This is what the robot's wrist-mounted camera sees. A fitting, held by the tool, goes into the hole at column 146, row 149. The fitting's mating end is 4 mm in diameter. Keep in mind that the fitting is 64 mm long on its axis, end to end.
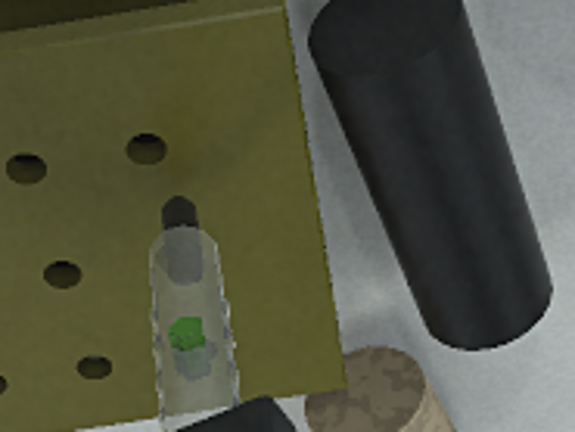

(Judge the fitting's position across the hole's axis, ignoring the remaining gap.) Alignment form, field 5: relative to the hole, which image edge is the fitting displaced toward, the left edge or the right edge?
Right edge
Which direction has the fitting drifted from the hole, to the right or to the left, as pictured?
It has drifted to the right.
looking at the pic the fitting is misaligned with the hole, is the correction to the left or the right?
to the left
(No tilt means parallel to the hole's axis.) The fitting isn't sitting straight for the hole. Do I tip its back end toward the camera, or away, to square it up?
Away
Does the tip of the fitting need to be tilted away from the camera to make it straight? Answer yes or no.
no
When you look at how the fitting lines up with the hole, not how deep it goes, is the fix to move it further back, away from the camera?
No
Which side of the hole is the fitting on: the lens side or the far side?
the far side
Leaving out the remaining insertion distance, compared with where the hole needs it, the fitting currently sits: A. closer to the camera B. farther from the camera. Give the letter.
B
